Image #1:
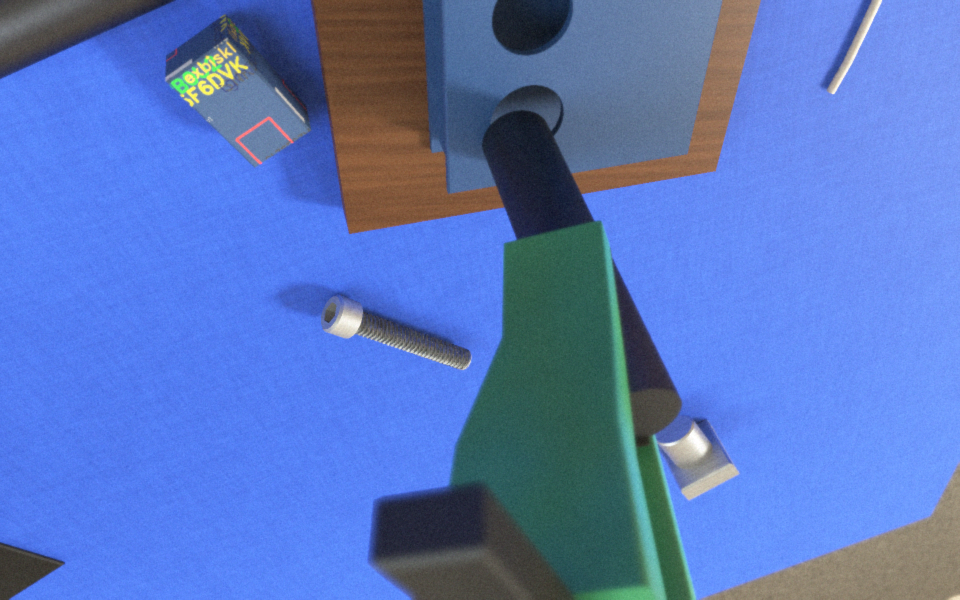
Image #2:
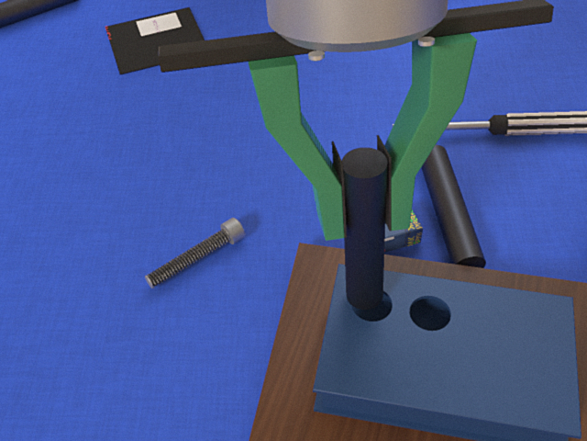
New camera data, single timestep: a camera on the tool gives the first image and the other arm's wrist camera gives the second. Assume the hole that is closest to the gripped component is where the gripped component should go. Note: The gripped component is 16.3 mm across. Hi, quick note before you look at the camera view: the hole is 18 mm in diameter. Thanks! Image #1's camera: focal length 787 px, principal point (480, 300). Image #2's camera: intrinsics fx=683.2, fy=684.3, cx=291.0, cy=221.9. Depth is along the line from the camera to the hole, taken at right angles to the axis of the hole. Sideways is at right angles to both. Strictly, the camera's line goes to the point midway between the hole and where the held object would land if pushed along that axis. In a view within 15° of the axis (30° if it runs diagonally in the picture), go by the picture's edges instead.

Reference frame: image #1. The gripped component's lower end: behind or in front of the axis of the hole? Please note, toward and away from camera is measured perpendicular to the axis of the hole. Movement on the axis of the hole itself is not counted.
Behind
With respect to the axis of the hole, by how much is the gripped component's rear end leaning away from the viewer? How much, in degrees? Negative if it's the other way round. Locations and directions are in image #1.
1.5
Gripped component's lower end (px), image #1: (515, 139)
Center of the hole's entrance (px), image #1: (527, 119)
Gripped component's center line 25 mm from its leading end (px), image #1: (546, 209)
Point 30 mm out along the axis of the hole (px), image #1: (571, 196)
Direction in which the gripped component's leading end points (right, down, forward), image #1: [-0.23, -0.73, 0.65]
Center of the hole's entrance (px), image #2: (371, 304)
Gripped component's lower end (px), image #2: (364, 294)
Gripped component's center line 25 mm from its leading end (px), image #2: (364, 258)
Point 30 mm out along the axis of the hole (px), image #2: (375, 263)
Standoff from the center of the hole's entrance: 2 mm
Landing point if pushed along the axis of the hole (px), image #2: (364, 296)
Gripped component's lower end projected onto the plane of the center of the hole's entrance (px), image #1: (513, 135)
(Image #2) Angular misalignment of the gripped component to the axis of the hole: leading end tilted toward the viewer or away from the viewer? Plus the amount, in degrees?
Toward, 2.3 degrees
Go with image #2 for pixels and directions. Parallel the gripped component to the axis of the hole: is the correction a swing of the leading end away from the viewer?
Yes
